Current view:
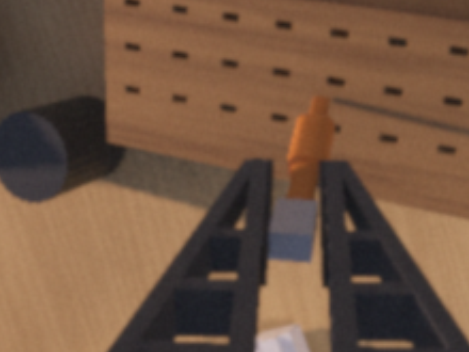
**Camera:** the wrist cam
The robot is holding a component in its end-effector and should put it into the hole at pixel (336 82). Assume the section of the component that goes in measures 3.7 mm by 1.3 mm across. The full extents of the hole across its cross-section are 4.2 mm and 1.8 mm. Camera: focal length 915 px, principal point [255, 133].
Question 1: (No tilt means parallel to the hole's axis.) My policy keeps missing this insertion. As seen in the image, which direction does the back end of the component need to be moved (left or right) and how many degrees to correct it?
Left, 15 degrees
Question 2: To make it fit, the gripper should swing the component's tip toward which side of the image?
Right
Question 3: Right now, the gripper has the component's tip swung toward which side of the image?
Left
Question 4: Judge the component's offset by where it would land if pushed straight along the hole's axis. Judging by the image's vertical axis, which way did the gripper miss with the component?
Down
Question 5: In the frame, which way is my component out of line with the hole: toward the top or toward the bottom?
bottom
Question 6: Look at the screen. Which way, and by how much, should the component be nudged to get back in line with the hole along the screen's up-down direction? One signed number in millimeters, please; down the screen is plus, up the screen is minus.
-4 mm
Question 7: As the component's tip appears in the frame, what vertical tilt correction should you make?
Tip tilted down
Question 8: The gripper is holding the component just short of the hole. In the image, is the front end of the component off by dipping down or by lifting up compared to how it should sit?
up
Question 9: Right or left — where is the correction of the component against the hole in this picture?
Right
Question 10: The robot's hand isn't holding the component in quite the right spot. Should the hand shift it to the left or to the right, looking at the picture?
It should shift it to the right.
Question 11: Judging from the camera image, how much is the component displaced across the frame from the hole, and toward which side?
3 mm toward the left
